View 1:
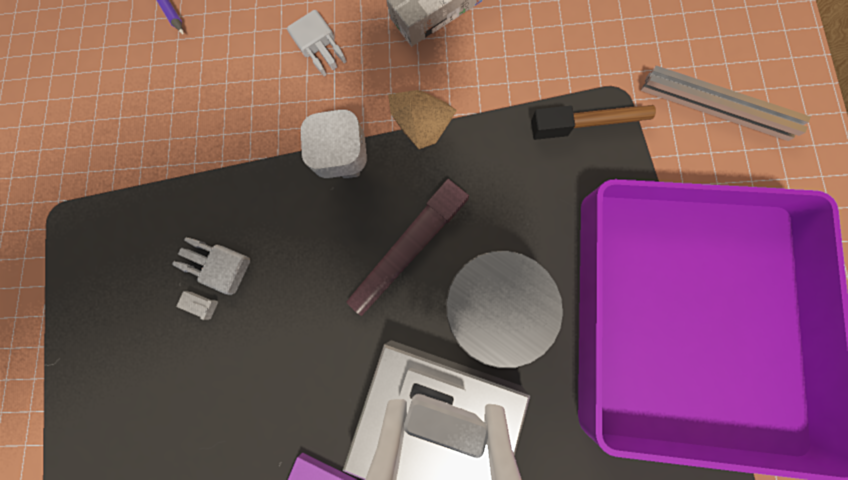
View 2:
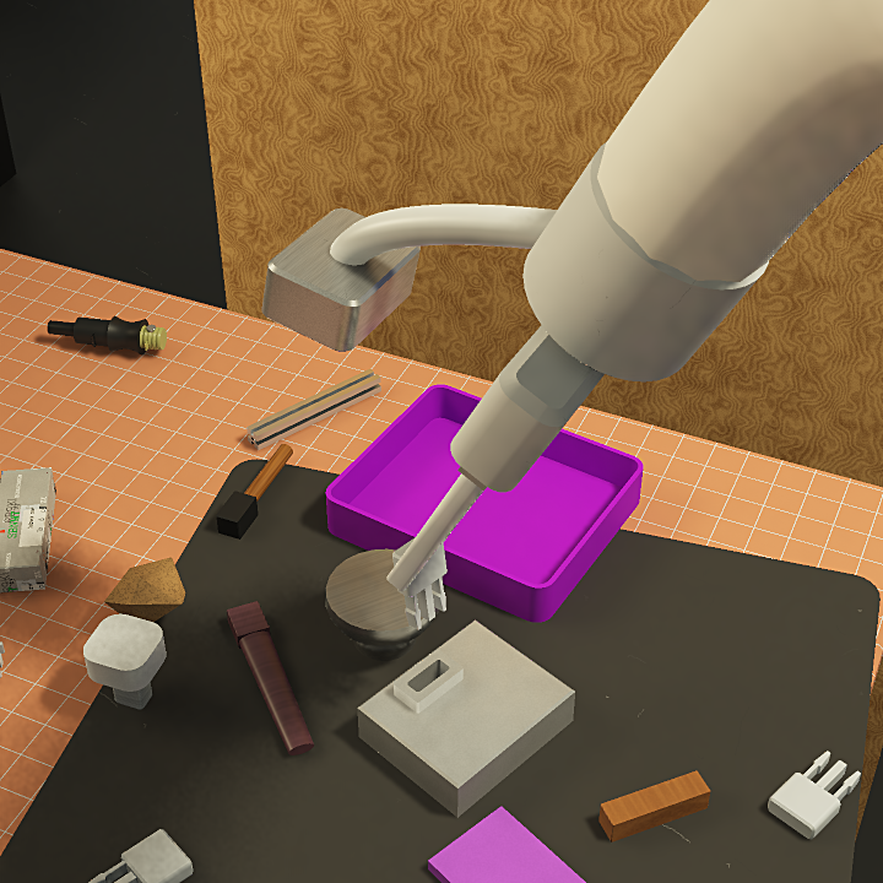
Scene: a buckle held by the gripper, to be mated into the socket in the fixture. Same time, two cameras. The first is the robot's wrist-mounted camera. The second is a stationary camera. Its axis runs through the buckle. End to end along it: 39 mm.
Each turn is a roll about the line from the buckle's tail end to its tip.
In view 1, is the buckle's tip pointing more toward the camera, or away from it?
away
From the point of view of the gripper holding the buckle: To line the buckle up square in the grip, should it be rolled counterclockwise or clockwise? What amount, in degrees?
15 degrees counterclockwise
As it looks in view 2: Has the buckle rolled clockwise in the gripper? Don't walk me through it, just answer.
yes
